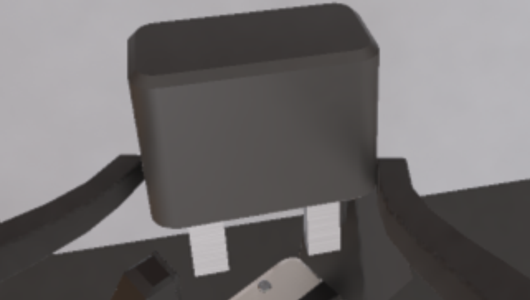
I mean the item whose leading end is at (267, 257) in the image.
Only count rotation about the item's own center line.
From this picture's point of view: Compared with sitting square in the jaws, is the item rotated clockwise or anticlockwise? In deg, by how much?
Anticlockwise, 16°
